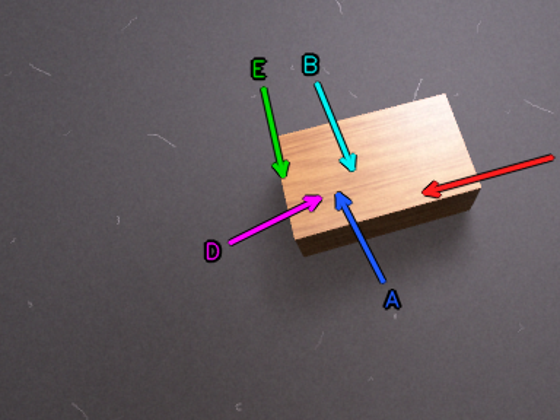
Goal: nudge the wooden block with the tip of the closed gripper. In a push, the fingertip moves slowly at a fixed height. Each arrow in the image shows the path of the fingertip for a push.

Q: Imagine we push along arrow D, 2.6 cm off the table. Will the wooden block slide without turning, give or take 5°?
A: Yes
